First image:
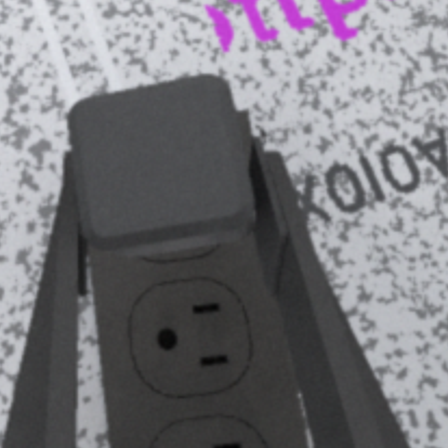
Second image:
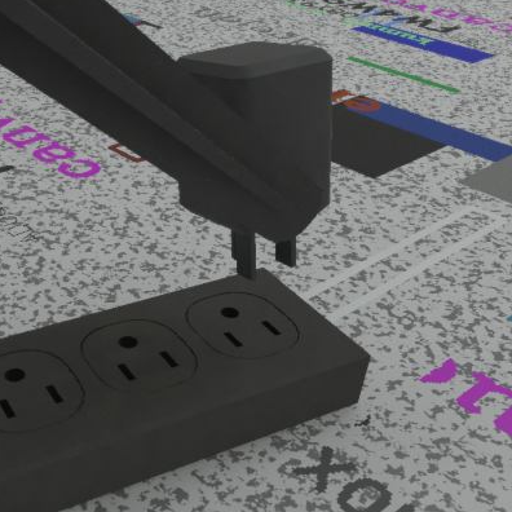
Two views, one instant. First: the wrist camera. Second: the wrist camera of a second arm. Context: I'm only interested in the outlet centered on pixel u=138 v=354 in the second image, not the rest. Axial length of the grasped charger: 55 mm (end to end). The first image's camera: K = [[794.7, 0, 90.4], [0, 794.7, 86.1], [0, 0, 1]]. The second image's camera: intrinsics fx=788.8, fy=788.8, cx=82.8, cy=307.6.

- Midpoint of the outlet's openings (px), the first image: [190, 336]
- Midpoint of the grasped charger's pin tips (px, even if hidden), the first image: [183, 192]
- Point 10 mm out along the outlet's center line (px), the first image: [194, 336]
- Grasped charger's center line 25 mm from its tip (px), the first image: [172, 179]
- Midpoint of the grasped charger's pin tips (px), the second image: [254, 264]
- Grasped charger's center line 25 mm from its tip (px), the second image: [251, 174]
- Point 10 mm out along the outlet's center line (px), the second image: [140, 324]
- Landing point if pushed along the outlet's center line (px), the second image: [244, 325]
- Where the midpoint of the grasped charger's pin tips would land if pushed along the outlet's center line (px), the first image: [175, 206]
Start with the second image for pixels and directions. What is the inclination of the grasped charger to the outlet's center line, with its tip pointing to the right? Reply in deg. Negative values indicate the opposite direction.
9
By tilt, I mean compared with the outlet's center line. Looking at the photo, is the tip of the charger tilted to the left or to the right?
To the right.
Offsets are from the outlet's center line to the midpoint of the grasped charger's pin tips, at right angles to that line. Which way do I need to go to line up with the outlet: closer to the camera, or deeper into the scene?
Closer to the camera.
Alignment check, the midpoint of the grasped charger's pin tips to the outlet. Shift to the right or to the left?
Left
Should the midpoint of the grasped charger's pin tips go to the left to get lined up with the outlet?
Yes
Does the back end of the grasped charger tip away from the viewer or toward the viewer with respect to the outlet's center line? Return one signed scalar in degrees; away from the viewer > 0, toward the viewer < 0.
8
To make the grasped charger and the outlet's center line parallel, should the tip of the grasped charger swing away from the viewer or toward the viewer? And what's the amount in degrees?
Away, 8 deg
